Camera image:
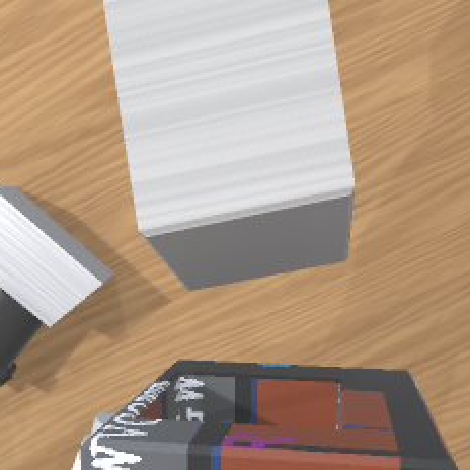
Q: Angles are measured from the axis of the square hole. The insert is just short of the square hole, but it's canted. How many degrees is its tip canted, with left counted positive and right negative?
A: -10°
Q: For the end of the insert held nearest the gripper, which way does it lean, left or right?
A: left
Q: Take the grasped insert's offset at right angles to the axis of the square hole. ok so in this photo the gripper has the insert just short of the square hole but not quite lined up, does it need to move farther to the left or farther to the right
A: farther to the left
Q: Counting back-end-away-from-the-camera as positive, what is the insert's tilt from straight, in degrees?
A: 22 degrees
